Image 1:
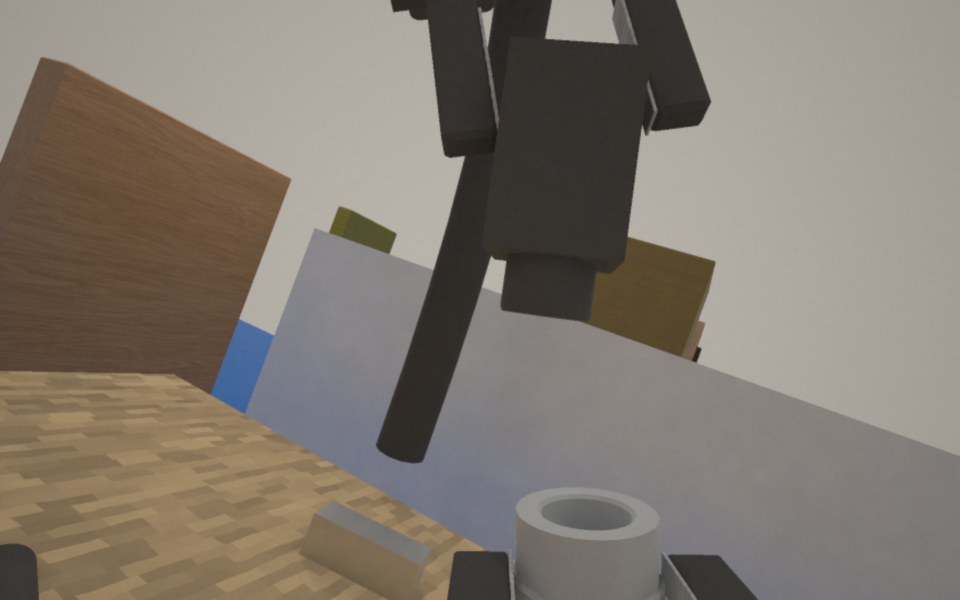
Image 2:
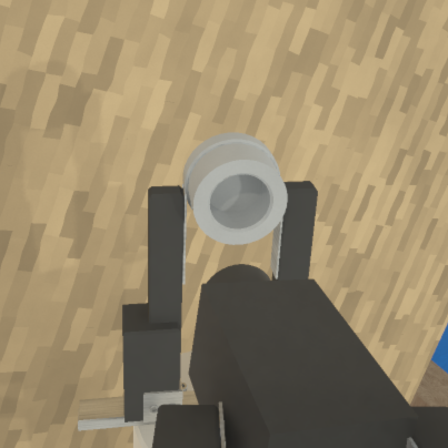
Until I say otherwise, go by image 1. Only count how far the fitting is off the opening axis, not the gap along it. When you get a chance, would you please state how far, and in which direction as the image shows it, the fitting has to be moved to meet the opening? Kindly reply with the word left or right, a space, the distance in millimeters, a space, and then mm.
right 10.8 mm
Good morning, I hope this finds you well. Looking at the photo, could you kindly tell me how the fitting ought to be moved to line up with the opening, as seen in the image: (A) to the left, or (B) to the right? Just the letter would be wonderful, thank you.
B
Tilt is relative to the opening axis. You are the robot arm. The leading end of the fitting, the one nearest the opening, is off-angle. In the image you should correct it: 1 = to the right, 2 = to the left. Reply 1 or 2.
1
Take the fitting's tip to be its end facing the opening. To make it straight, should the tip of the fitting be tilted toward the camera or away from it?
The tip should be tilted 2.2° away from the camera.
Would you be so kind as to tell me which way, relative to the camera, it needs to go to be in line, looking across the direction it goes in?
Away from the camera
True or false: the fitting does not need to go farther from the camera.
False
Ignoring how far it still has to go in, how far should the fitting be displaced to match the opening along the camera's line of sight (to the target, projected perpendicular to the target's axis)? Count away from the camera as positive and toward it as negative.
+5.1 mm
